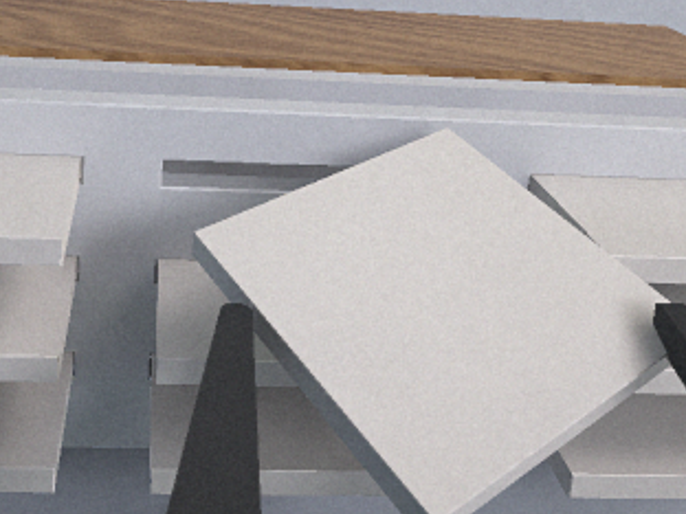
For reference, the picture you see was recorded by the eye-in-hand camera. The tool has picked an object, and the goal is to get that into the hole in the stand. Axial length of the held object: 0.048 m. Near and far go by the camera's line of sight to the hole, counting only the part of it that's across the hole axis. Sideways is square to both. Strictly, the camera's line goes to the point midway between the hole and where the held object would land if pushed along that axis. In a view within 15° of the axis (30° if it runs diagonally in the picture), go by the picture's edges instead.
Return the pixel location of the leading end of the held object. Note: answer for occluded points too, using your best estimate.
[329, 184]
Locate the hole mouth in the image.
[310, 179]
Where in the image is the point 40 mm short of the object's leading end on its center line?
[531, 377]
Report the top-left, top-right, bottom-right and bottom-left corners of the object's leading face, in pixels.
[193, 231], [446, 126], [441, 146], [190, 253]
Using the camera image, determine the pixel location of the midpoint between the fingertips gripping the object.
[452, 316]
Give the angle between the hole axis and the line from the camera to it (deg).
25.2°
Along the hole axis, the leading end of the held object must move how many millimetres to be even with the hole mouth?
15.7 mm
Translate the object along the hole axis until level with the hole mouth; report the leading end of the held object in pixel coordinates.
[313, 147]
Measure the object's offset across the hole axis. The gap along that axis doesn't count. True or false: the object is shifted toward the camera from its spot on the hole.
True
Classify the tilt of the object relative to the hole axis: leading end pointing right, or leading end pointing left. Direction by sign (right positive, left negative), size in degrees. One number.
-20.9
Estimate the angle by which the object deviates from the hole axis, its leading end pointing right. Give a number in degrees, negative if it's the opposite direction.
-20.9
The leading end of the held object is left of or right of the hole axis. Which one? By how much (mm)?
right, 2.7 mm
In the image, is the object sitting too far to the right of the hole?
Yes
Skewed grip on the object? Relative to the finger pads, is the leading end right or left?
left
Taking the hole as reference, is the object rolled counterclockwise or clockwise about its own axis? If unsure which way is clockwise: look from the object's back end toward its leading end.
counterclockwise
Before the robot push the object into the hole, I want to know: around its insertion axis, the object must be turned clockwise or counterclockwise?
Clockwise
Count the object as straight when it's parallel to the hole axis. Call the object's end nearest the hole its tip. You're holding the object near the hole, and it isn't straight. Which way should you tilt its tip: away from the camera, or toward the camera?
away
